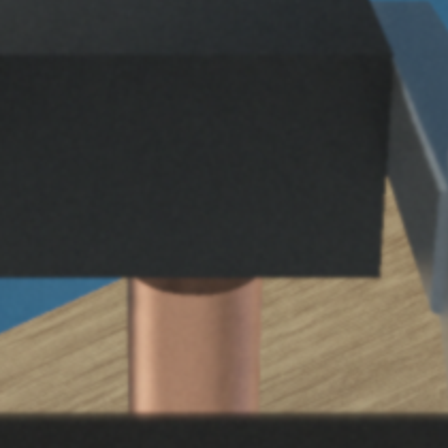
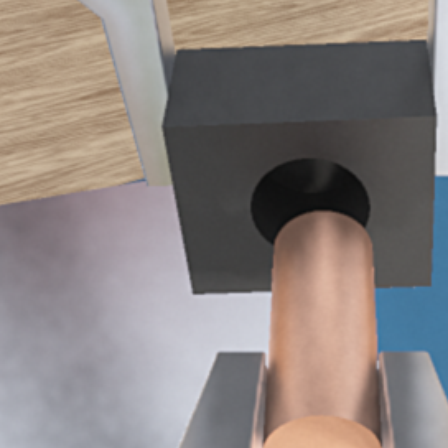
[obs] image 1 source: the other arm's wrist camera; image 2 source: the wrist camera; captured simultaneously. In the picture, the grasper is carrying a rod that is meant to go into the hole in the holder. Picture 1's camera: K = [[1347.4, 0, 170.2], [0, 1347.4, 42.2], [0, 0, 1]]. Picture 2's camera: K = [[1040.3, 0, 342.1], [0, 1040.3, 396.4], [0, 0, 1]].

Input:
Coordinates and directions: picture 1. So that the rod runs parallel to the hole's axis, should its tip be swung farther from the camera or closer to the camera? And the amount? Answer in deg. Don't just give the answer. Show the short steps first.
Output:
Tip at (194, 260)
20 mm back along its center line: (193, 378)
If it were straight, that would be at (193, 377)
The difference has a component of 0.6 px closer to the camera
At about 3.85 px/mm, that's 0.6 / 3.85 = 0.2 mm
Its tail end leans asin(0.2 / 20) = 1° that way, so its tip points farther from the camera
=> 1° closer
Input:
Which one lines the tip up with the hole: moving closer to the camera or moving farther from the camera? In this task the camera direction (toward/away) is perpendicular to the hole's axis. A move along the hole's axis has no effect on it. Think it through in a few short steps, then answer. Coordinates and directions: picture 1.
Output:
Picture 1: tip at (194, 260), hole at (177, 203)
Picture 2: tip at (323, 252), hole at (310, 209)
Let g be the gap along the axis, d the offset away from picture 1's camera, and s the offset to the right in picture 1
s ≈ 2.5 mm
In picture 1 it looks 8.2 mm out along the axis: 0.89 g - 0.45 d = 8.2
In picture 2 it looks 8.4 mm out along the axis: 0.59 g + 0.8 d - 0.07 s = 8.4
Solving: g = 10.7 mm, d = 2.9 mm
=> Closer
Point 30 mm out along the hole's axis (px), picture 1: (177, 385)
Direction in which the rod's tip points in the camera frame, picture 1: [0.00, -0.94, -0.34]
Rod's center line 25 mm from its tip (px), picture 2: (322, 336)
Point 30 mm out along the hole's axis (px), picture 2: (309, 305)
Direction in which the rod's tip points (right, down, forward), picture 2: [-0.01, -0.72, 0.70]
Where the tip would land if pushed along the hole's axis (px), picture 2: (323, 219)
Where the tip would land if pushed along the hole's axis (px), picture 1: (195, 194)
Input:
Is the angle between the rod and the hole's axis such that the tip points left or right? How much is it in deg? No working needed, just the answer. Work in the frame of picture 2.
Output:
0°
